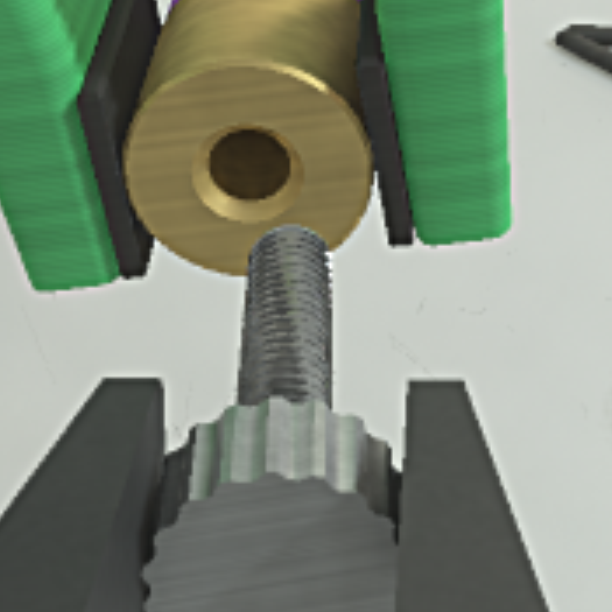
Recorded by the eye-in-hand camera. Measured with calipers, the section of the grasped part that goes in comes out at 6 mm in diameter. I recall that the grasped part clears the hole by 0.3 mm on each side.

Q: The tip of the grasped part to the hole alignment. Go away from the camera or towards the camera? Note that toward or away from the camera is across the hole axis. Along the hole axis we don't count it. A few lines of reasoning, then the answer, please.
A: Tip at (290, 259), hole at (247, 173)
Gap along the axis ≈ 16.2 mm
Pushed straight in, it lands at (309, 132)
Its miss has a component of 50.5 px towards the camera
Scale that way ≈ 10.98 px/mm
Offset = 50.5 / 10.98 = 4.6 mm
So: Away

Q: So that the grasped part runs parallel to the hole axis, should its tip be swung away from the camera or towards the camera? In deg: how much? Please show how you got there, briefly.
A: If it were straight, the grasped part would be seen about 36° from end-on
It's seen about 35° from end-on
Its rear end leans 36 - 35 = 1° towards the camera, so its tip points away from the camera
So: Towards, 1 degree

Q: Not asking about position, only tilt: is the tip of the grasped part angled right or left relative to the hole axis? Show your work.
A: Tip at (290, 259)
20 mm back along its center line: (281, 464)
If it were straight, that would be at (258, 471)
The difference has a component of 21.8 px right
At about 17.07 px/mm, that's 21.8 / 17.07 = 1.3 mm
Its rear end leans asin(1.3 / 20) = 4° that way, so its tip points left
So: Left

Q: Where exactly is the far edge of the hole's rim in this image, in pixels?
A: (241, 208)

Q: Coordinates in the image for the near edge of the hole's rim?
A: (253, 138)

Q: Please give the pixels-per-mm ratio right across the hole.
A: 12.7

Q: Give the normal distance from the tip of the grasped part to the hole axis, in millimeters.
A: 6.2 mm
